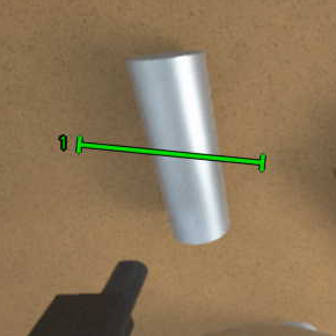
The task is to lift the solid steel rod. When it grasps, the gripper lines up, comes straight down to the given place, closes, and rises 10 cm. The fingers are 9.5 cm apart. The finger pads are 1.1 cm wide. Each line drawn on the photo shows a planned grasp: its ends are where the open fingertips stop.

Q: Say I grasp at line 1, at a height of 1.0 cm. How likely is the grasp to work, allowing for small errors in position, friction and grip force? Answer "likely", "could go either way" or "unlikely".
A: likely
